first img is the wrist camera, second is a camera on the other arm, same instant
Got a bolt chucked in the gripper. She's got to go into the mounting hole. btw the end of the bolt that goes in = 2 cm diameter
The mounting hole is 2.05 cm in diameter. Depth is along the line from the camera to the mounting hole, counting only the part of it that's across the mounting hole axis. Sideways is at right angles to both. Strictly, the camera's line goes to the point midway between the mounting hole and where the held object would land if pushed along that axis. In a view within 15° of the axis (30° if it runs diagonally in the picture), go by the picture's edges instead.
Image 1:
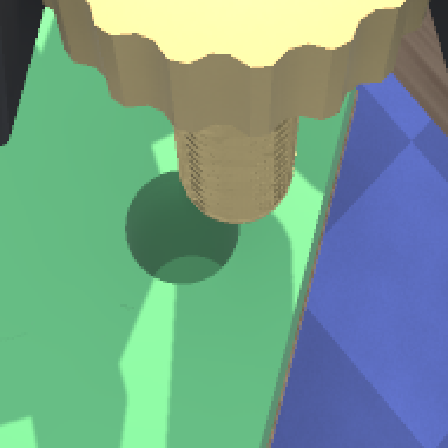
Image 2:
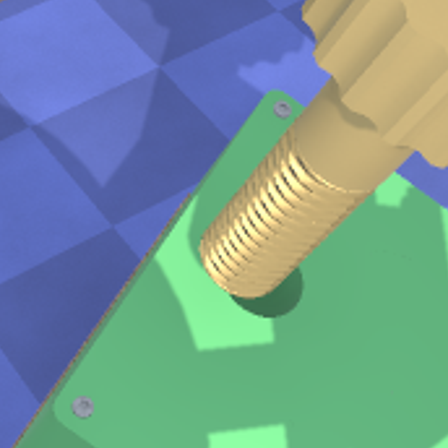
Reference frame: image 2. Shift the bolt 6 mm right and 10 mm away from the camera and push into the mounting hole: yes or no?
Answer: Yes. It's already straight, so go ahead.
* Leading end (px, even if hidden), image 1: (236, 169)
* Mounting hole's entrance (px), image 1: (182, 225)
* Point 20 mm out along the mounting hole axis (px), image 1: (177, 189)
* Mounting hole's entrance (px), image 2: (262, 276)
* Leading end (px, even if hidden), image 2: (240, 258)
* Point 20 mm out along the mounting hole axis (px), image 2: (300, 237)
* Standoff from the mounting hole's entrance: 13 mm
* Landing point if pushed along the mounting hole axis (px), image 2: (218, 282)
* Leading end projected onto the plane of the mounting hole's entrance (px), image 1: (236, 193)
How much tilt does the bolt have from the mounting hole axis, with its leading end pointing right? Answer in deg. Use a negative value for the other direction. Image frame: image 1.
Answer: 0
